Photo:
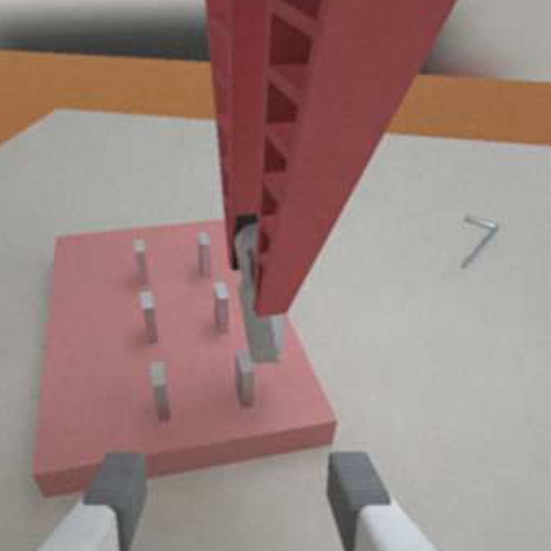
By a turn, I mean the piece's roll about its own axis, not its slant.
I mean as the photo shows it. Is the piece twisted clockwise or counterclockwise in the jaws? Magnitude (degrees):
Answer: Clockwise, 29 deg
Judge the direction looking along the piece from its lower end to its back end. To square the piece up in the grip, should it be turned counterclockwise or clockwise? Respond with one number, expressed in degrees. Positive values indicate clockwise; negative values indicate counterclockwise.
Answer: 29
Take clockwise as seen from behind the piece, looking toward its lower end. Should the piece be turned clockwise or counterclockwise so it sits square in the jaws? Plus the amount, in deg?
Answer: Counterclockwise, 29 deg
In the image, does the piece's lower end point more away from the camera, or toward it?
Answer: Away
